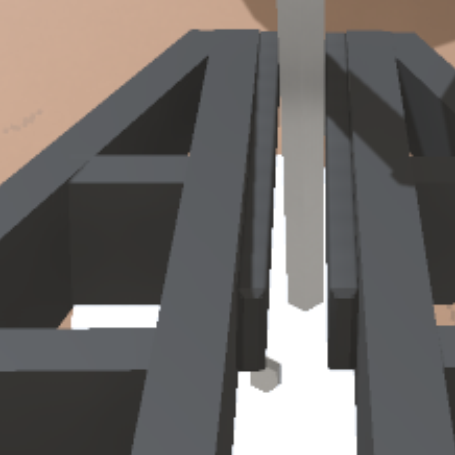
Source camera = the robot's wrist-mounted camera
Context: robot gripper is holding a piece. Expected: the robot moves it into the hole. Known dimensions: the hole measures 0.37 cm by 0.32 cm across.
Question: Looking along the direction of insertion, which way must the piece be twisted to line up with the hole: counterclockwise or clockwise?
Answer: counterclockwise
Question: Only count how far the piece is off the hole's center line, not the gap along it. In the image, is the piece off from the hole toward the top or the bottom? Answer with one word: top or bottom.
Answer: top
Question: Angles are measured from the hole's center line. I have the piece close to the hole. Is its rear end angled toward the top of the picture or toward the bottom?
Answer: Top
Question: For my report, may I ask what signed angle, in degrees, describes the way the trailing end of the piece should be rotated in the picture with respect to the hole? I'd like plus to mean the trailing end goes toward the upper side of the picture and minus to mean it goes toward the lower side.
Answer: -12°
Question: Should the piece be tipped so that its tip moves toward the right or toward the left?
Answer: Its tip should move toward the left.
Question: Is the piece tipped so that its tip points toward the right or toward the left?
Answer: Its tip points toward the right.
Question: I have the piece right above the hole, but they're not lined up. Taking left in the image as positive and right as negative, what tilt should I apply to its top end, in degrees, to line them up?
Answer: -8°
